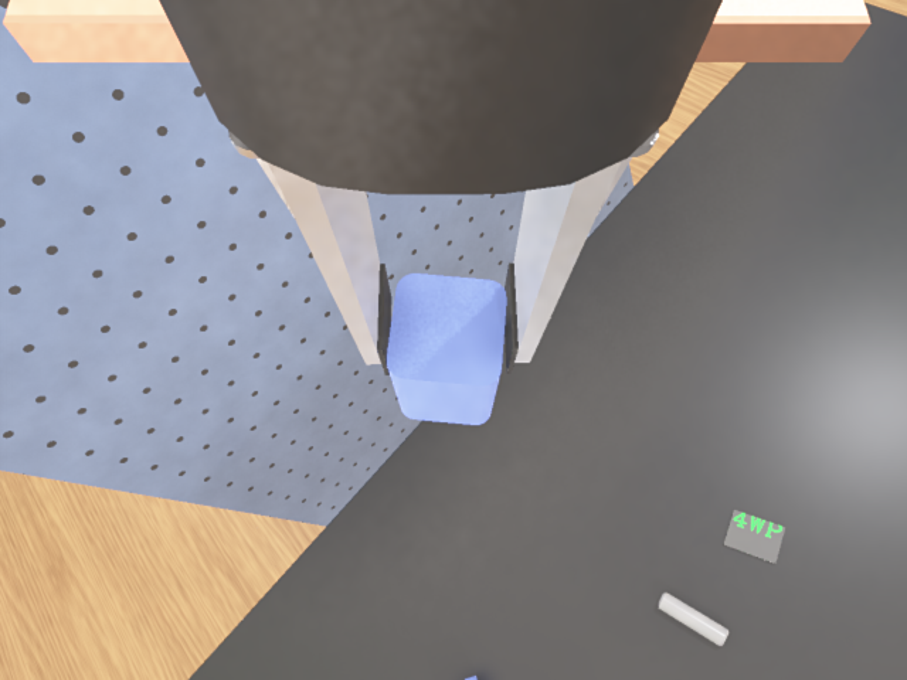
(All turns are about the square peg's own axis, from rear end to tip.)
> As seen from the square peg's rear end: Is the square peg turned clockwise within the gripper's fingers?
Yes
